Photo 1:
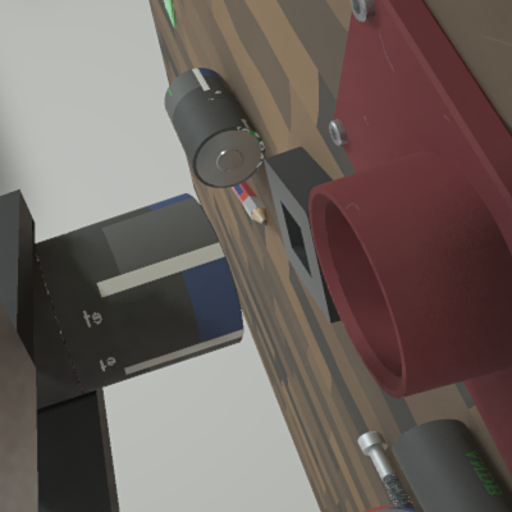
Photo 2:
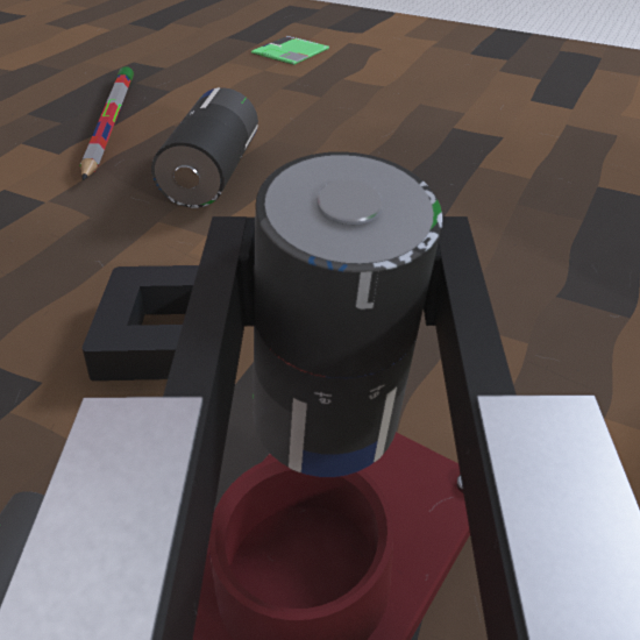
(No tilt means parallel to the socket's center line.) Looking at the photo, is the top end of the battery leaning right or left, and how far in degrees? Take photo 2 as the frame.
Right, 4°
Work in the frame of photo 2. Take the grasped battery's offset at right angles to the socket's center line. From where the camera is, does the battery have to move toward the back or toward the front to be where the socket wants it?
front
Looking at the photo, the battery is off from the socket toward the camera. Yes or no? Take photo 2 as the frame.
No
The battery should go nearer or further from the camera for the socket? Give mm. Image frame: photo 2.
Nearer, 13.1 mm.
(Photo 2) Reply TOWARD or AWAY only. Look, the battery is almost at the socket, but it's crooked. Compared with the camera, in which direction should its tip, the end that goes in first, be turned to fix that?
TOWARD
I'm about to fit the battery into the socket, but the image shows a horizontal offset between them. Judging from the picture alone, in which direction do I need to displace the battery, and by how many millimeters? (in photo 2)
Left, 6.2 mm.
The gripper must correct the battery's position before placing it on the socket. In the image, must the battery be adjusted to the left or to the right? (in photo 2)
To the left
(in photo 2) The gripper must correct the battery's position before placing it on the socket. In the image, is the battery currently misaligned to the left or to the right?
To the right
